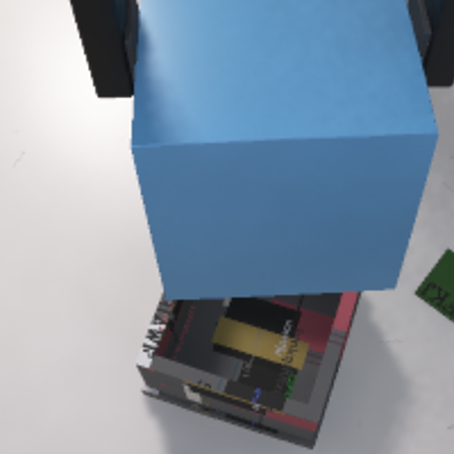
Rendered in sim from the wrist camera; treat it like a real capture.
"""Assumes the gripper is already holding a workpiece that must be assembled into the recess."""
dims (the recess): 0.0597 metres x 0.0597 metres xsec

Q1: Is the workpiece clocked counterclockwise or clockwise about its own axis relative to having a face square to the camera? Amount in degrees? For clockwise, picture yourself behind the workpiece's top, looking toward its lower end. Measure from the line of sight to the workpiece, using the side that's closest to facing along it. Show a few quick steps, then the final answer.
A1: Across its lower end, its midline runs from (167, 205) to (380, 195)
Square to the camera, that would run from (167, 198) to (381, 201)
So it's rolled about 4° counterclockwise
So: counterclockwise, 4°
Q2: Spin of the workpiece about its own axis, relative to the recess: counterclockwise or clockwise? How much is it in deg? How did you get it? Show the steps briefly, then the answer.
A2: Across its lower end, its midline runs from (167, 205) to (380, 195)
Matched to the recess, that would run from (174, 173) to (378, 227)
So it's rolled about 21° counterclockwise
So: counterclockwise, 21°
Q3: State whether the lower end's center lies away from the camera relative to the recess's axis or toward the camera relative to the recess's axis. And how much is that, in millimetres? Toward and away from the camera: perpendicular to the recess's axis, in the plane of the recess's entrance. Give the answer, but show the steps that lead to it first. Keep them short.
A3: Lower end at (274, 200), recess at (255, 307)
Gap along the axis ≈ 91.7 mm
Pushed straight in, it lands at (268, 310)
Its miss has a component of 3.0 px toward the camera
Scale that way ≈ 2.5 px/mm
Offset = 3.0 / 2.5 = 1.2 mm
So: toward, 1.2 mm
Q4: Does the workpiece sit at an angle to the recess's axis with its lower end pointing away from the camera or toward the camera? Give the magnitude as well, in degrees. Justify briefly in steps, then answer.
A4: Lower end at (274, 200)
50 mm back along its center line: (276, 74)
If it were straight, that would be at (280, 96)
The difference has a component of 23.0 px away from the camera
At about 3.69 px/mm, that's 23.0 / 3.69 = 6.2 mm
Its top leans asin(6.2 / 50) = 7° that way, so its lower end points toward the camera
So: toward, 7°
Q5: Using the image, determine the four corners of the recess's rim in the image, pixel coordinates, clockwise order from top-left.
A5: (207, 217), (352, 260), (308, 404), (154, 354)
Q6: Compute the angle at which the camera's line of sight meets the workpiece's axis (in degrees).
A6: 34°
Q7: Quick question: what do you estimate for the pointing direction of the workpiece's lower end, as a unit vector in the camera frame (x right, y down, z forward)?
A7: [0.02, 0.53, 0.85]
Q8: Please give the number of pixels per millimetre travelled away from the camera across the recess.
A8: 2.5
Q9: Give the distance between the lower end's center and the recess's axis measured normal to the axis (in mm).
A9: 4.9 mm
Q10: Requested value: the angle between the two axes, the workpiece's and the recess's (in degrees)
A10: 7°
